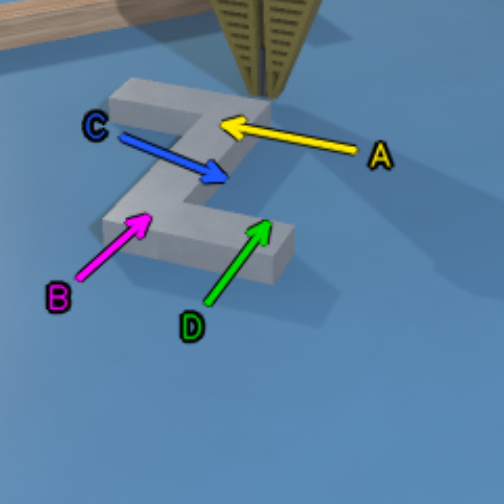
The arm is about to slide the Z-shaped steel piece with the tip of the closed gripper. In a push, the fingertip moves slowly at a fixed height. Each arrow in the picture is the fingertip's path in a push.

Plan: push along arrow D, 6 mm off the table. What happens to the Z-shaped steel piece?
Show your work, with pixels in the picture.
The push goes from [207, 303] to [266, 224].
In the picture, it goes mostly up.
The center of mass is at [194, 168].
The push's line passes right of the center of mass.
Pushing up, right of the center of mass, turns it counterclockwise.
Answer: It slides, and turns counterclockwise by about 15° (seen from above).
